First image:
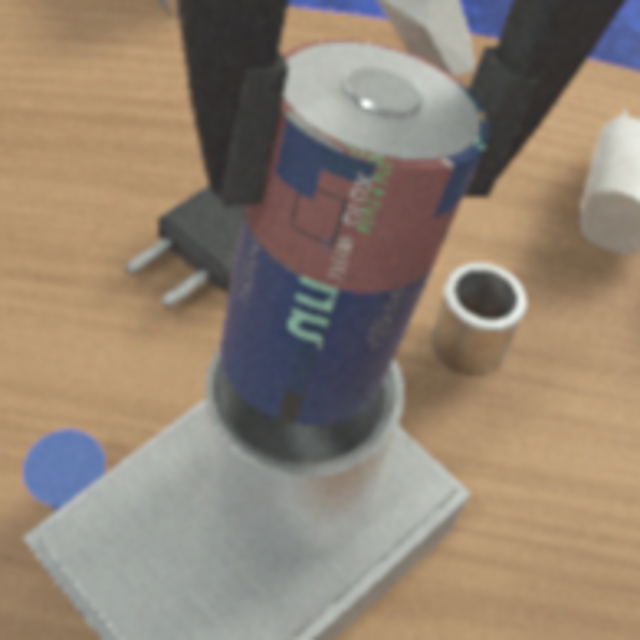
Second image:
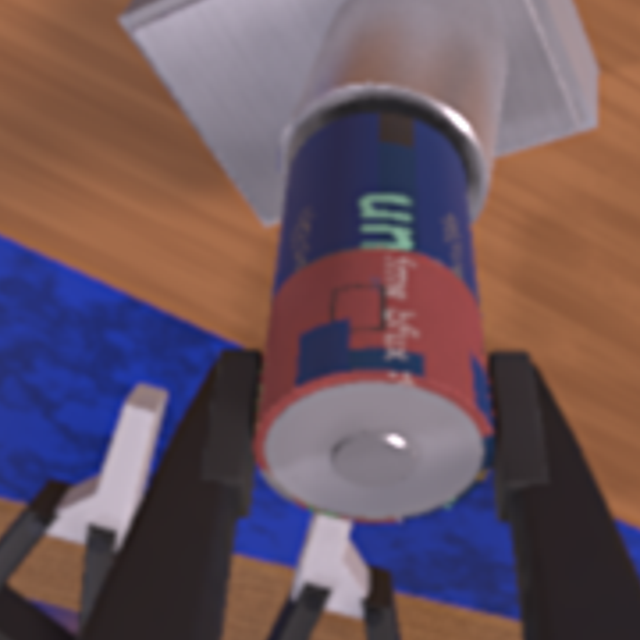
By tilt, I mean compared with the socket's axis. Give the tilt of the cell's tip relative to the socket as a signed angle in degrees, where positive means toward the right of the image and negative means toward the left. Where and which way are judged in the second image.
-9°

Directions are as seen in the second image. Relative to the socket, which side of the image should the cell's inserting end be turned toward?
Right

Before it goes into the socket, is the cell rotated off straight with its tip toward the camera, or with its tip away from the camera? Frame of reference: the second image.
It's rotated with its tip away from the camera.

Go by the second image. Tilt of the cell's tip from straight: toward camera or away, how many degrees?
Away, 4°

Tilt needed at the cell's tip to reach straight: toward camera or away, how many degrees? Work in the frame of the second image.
Toward, 4°

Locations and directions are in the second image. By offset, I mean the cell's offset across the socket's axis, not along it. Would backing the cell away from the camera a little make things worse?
No
